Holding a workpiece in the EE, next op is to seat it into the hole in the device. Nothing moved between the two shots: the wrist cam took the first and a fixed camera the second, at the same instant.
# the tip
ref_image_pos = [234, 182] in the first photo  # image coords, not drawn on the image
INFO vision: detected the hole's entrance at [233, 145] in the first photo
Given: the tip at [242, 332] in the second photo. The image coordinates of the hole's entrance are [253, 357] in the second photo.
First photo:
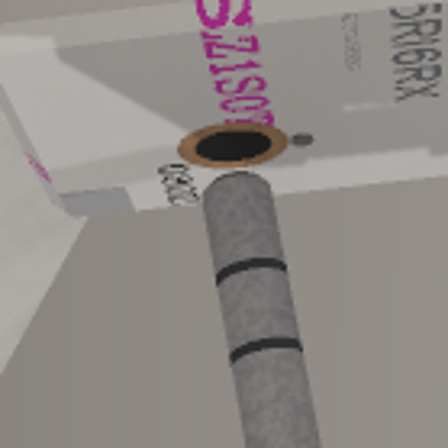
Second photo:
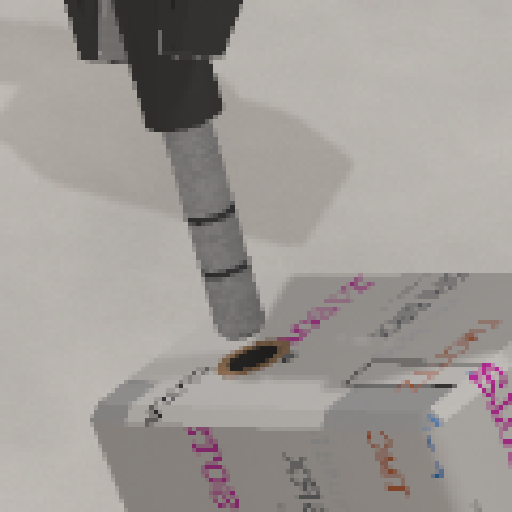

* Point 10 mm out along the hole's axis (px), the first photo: [242, 248]
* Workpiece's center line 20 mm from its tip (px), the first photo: [272, 388]
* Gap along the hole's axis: 3.6 mm
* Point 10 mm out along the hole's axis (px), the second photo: [226, 287]
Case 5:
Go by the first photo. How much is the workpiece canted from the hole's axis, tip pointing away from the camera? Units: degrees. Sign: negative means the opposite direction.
3
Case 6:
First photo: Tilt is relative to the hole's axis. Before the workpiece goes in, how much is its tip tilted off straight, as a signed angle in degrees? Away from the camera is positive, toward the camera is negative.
+3°
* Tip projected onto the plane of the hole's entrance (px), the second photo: [252, 357]
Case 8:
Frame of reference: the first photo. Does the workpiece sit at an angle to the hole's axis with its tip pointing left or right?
Left
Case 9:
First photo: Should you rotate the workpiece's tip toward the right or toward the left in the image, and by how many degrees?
Toward the right, 5°
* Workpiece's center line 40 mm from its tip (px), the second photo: [164, 42]
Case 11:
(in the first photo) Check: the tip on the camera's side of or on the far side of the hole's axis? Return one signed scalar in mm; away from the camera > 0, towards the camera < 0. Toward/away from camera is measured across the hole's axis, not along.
0.0
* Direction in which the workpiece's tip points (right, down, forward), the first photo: [-0.17, -0.91, 0.38]
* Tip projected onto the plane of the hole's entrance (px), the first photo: [230, 145]
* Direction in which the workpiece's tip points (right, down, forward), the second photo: [0.25, 0.92, 0.30]
